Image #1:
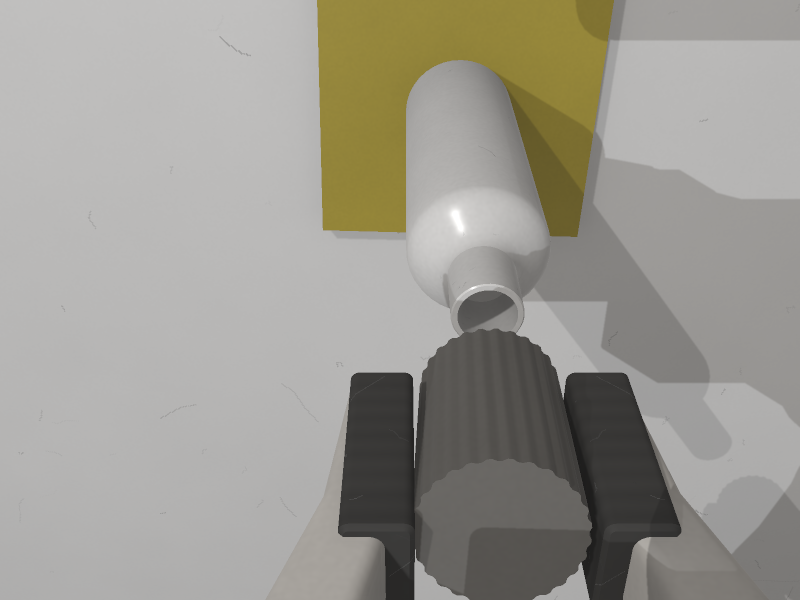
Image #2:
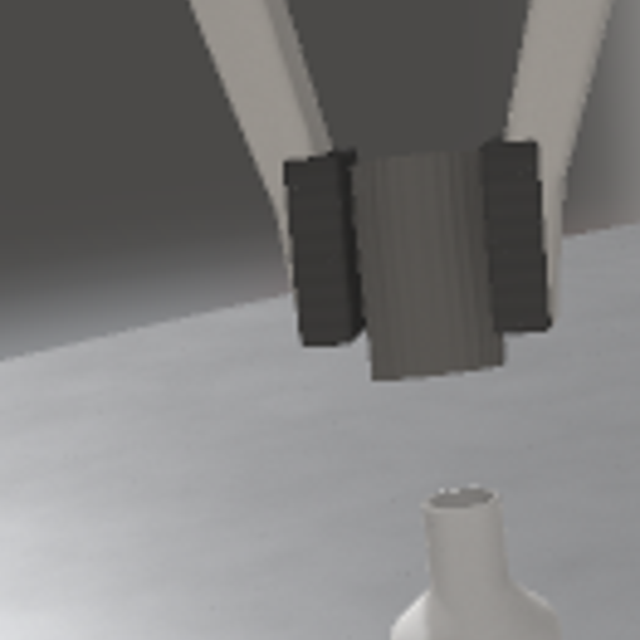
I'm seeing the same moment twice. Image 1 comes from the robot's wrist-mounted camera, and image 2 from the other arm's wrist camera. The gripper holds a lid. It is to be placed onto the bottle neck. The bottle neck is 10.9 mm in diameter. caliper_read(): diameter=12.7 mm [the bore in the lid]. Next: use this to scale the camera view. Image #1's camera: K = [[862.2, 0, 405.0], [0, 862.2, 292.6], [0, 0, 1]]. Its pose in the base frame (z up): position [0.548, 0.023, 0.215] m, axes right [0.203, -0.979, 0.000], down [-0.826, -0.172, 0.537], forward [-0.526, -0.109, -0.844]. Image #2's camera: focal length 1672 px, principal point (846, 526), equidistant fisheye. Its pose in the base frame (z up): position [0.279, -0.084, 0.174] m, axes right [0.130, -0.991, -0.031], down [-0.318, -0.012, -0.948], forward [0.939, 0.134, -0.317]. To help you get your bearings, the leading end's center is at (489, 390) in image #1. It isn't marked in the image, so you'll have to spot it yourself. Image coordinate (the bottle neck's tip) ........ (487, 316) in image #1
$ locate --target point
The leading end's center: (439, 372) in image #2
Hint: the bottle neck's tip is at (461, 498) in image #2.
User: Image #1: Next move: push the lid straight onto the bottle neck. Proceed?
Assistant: Not yet. Swing the lid's rear end 9 deg further from the camera, pivoting on its leading end. Move the lid 0.12 cm to the right. Then slide it straight on.
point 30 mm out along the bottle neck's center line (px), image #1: (508, 458)
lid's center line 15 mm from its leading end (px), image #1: (494, 457)
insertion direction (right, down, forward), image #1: [0.00, -0.54, 0.84]
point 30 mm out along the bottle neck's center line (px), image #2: (440, 279)
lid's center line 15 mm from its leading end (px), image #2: (427, 259)
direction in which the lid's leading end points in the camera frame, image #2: [0.09, 0.98, 0.17]
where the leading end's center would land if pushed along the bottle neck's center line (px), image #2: (452, 498)
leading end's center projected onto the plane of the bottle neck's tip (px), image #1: (479, 315)
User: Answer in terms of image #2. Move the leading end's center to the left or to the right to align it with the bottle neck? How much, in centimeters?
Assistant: 0.12 cm right
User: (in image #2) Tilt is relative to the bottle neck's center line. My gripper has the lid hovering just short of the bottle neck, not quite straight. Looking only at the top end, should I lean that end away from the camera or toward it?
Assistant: Toward the camera.
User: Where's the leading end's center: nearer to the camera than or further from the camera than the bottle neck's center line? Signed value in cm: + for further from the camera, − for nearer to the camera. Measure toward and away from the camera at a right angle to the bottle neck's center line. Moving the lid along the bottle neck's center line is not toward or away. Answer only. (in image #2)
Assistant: +0.04
